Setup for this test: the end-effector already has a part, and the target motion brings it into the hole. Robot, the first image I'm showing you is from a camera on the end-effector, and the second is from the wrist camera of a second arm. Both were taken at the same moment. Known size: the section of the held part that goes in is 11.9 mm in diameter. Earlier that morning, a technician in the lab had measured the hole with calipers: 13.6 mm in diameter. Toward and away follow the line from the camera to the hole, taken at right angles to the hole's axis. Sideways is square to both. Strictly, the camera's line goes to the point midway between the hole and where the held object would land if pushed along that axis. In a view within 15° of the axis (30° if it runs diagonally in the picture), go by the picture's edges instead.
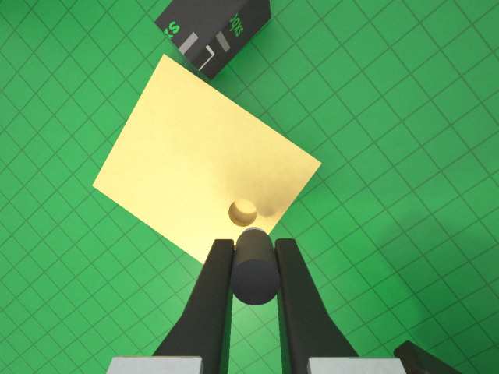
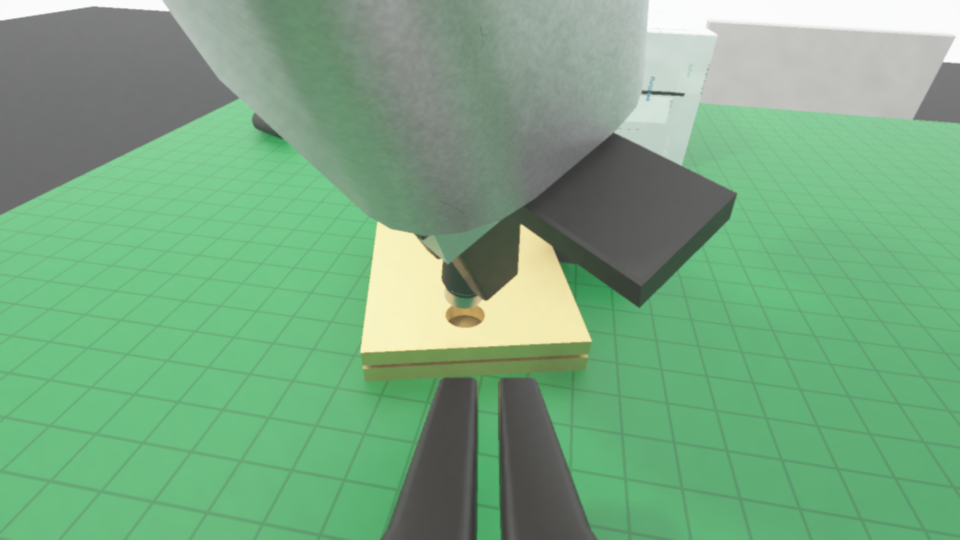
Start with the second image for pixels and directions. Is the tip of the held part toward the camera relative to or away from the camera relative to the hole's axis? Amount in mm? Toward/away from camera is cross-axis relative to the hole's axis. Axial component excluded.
Toward, 10 mm

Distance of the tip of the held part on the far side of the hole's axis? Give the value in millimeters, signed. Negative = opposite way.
-10
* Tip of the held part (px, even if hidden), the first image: (253, 240)
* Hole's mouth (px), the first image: (242, 212)
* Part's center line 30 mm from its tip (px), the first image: (255, 277)
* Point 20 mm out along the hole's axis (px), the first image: (234, 226)
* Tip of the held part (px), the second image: (463, 295)
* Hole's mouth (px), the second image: (465, 314)
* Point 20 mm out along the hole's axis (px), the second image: (466, 266)
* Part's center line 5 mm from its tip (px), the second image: (464, 283)
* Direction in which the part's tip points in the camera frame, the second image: [-0.11, 0.76, 0.64]
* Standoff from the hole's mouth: 16 mm
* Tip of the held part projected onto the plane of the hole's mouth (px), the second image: (462, 334)
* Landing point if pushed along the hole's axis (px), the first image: (257, 227)
